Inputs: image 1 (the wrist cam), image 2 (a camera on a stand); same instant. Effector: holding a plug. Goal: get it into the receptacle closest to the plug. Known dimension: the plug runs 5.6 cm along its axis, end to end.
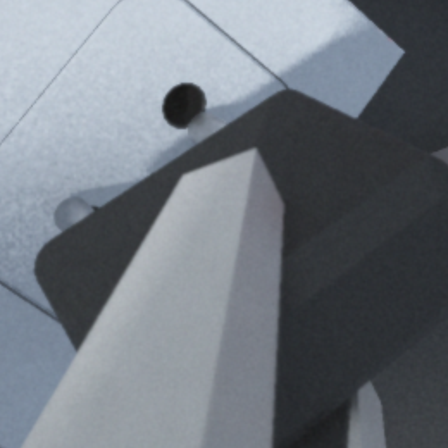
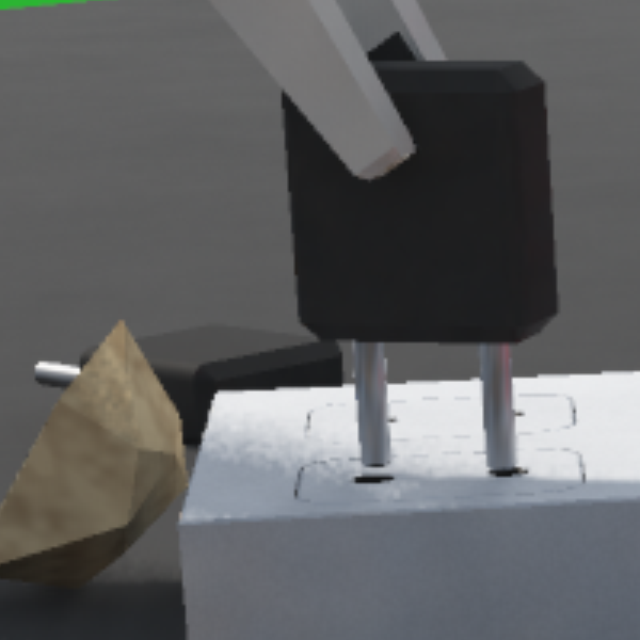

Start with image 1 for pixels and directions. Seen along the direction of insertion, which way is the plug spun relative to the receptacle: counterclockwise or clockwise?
It's spun clockwise.

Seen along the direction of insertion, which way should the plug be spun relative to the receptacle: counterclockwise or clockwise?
It should be spun counterclockwise.

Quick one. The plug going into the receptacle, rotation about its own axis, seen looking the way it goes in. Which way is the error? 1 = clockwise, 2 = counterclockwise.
1
